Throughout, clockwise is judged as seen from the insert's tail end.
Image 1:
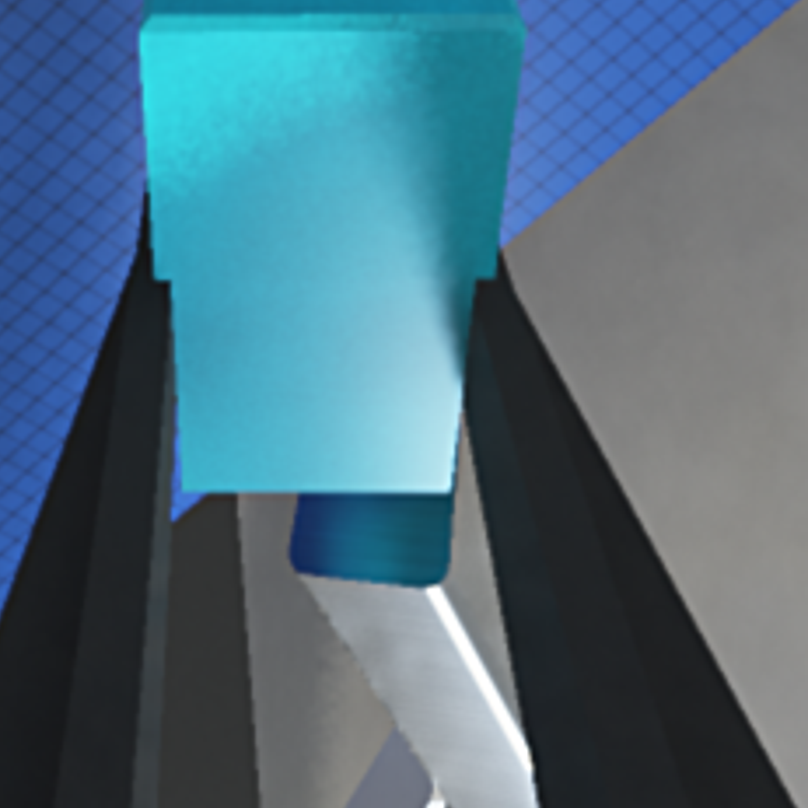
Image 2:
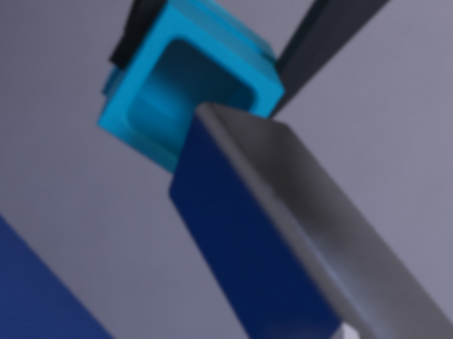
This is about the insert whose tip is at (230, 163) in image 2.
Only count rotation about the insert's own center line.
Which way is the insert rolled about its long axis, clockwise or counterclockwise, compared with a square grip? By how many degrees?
14.9° counterclockwise
